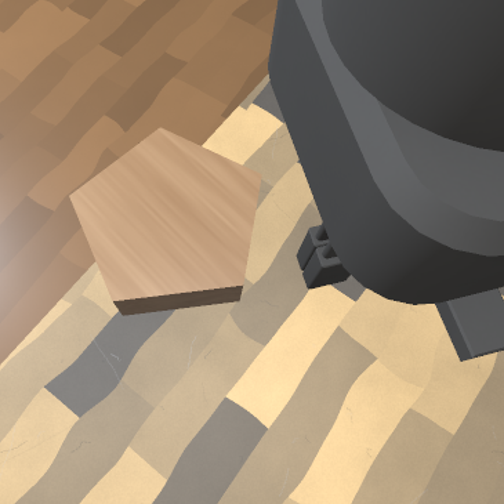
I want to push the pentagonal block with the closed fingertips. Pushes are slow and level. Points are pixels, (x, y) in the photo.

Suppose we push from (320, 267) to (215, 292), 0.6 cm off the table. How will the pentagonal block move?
It slides, and turns clockwise by about 20° (seen from above).
